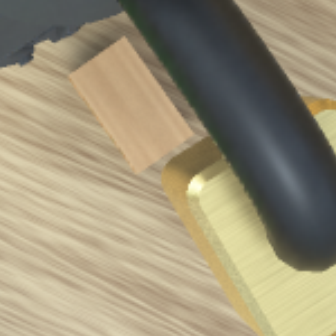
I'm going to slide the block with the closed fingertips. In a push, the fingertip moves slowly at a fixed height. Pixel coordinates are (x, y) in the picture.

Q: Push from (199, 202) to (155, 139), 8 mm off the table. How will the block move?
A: It slides along with almost no turn.

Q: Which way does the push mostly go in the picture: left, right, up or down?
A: up
